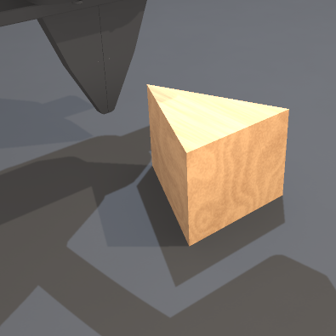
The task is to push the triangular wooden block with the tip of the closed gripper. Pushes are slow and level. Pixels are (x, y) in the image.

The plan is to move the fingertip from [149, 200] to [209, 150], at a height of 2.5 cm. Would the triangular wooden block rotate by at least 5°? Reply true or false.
true
